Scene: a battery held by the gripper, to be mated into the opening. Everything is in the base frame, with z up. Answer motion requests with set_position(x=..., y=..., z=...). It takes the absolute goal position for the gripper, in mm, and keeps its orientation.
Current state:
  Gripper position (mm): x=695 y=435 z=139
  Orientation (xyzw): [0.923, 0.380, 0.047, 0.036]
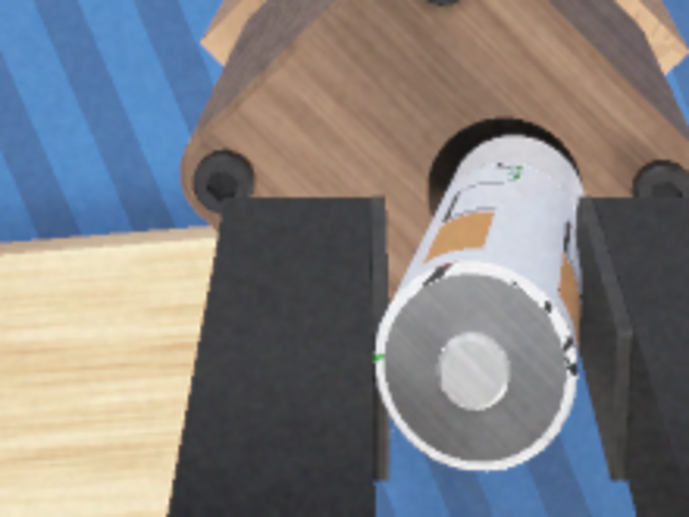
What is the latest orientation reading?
[0.923, 0.380, 0.047, 0.036]
